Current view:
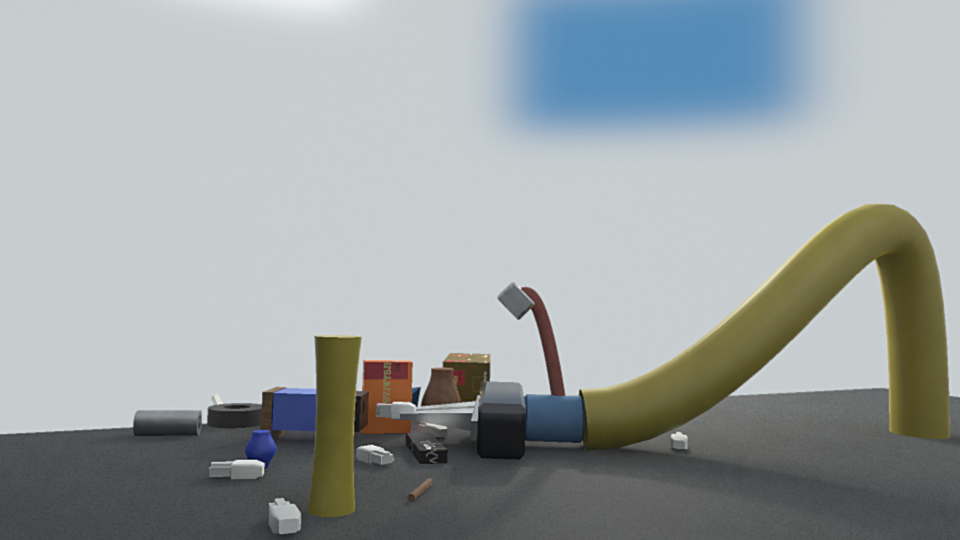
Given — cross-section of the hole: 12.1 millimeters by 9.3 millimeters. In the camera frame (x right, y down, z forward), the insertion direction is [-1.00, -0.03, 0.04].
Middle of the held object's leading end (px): (376, 410)
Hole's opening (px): (363, 407)
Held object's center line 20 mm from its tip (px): (397, 410)
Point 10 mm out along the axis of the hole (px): (374, 407)
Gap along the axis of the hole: 10.0 mm
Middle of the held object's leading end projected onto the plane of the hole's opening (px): (366, 409)
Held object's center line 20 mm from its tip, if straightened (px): (397, 410)
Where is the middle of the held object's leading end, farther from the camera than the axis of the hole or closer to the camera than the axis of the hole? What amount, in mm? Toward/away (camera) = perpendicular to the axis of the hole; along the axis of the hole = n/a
Can't tell exactly from this view: probably between 5.0 mm farther and 25.0 mm farther. I'd look again from closer, or from another side.
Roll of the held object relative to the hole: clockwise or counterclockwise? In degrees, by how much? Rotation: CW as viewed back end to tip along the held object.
Can't tell exactly from this view: probably between 18° clockwise and 20° counterclockwise. I'd look again from closer, or from another side.
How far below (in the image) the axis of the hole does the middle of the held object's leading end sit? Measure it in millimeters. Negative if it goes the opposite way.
+2.4
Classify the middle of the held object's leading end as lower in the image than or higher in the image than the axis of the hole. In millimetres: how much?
2.4 mm lower
